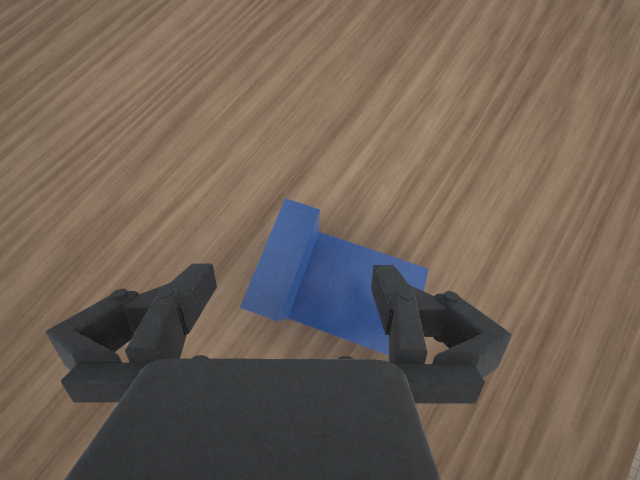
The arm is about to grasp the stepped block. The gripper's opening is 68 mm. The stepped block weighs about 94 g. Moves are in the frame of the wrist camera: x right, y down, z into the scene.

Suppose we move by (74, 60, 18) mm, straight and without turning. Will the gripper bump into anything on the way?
Yes
